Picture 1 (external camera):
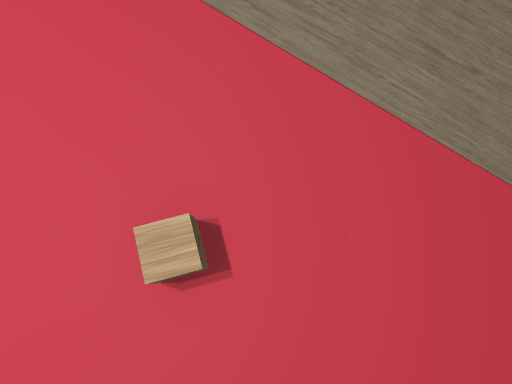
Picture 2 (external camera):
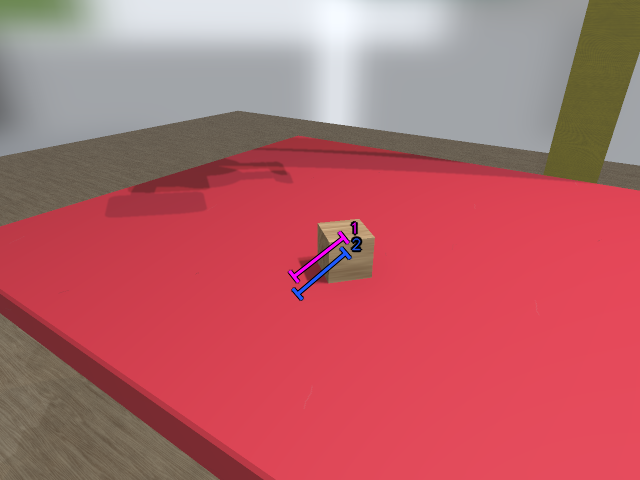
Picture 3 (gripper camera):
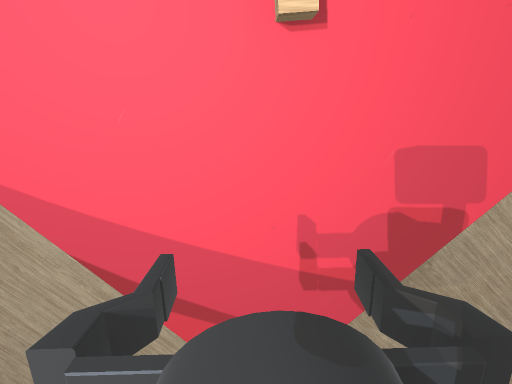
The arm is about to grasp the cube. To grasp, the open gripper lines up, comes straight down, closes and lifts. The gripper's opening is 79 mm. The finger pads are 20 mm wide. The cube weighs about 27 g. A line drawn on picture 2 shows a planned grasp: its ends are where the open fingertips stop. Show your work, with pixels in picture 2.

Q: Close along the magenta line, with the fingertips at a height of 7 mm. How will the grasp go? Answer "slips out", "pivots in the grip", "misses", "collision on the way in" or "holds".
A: Open fingertips: (293, 276) and (343, 237)
Way in: clear.
The fingers overlap it by 29 mm from their tips.
They meet a corner or a slope.
That's too steep for friction to hold.
Answer: slips out
